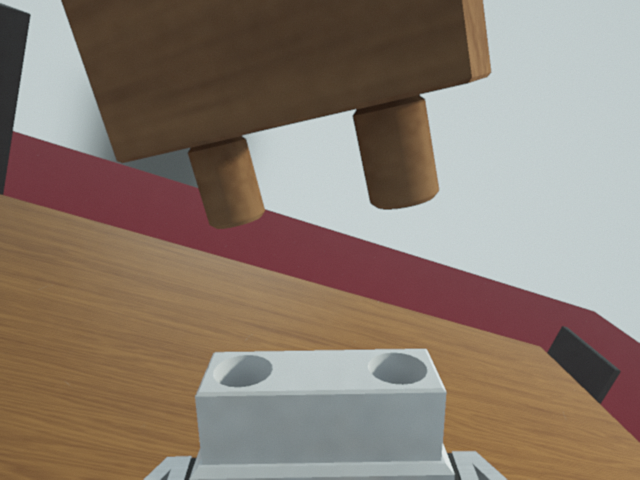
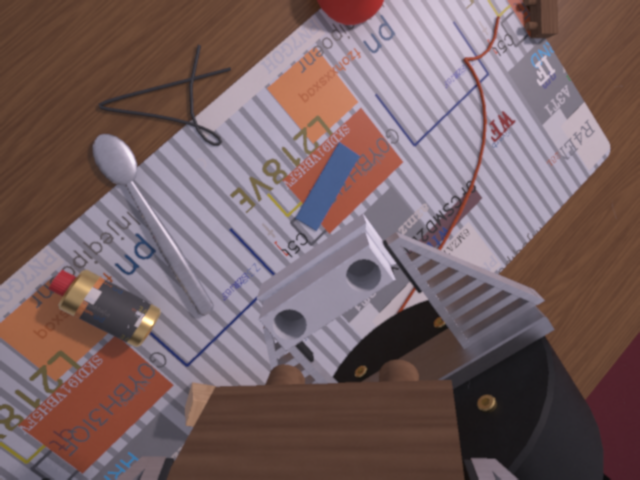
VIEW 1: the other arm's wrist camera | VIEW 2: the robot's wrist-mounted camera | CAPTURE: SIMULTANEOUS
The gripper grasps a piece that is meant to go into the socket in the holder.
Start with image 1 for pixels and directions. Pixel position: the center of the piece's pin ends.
(313,212)

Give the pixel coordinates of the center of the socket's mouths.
(320,368)

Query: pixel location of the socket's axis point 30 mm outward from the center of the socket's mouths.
(317,162)

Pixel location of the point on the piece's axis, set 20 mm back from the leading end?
(271,35)

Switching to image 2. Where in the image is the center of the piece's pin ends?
(341,375)

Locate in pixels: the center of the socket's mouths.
(326,300)

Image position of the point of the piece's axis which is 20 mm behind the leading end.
(325,459)

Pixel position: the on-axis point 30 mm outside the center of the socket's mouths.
(327,369)

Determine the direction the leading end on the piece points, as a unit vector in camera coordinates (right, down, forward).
[0.17, -0.40, 0.90]

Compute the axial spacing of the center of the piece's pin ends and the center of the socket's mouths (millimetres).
24.8 mm

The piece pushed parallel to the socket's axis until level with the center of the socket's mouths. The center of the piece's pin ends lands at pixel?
(337,318)

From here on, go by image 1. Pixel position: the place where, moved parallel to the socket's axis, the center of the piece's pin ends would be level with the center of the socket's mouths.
(317,391)

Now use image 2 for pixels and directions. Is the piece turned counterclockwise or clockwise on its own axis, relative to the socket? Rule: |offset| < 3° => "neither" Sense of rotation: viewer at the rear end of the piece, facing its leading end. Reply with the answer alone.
clockwise

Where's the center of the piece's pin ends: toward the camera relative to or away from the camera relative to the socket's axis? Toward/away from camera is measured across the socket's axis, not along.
away

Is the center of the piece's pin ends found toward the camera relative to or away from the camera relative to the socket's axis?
away

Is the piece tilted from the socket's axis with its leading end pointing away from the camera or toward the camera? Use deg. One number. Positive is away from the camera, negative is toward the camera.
-6.4

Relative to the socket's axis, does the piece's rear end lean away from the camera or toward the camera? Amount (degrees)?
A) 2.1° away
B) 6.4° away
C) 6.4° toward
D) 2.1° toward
B

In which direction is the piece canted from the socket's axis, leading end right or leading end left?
right

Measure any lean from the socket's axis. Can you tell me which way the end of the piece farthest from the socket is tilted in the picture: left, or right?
Left

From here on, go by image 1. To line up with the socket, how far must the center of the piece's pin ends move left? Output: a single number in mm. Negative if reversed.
-0.5

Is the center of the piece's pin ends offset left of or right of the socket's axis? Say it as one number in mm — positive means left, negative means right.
+0.5
